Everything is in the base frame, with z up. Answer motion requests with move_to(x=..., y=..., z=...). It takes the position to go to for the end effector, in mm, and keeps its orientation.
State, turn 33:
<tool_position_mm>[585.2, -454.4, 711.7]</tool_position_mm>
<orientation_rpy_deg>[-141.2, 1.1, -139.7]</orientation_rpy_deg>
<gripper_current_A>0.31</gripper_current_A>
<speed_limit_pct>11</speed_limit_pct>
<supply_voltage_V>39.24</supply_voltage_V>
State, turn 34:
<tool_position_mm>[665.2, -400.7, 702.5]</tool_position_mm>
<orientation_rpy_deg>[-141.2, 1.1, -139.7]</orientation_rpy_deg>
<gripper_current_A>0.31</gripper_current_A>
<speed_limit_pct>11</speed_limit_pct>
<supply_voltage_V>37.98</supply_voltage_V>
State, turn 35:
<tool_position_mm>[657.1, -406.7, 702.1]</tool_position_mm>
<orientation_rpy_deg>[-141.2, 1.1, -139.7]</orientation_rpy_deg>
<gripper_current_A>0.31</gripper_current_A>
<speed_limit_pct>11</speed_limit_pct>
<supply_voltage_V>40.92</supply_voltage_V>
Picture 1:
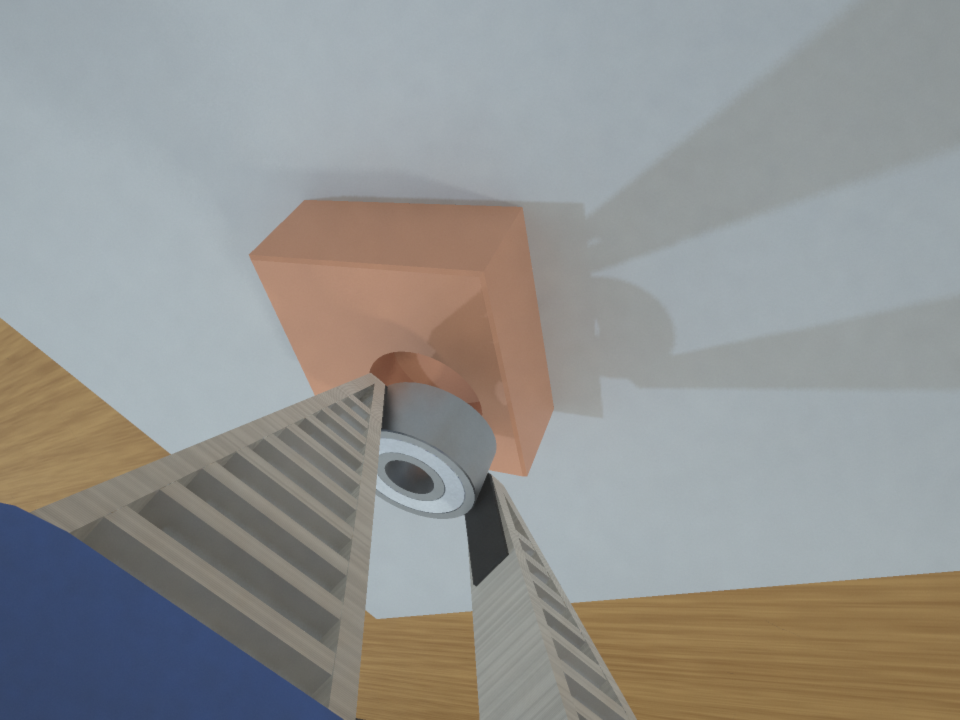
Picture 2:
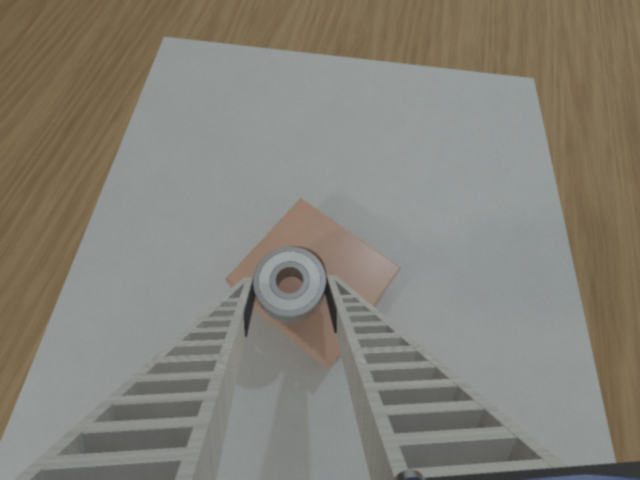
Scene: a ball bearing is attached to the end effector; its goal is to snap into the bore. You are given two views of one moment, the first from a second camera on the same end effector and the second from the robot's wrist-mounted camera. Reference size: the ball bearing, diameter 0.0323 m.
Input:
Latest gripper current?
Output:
0.31 A
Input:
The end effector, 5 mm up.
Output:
move_to(x=657.1, y=-406.7, z=707.1)
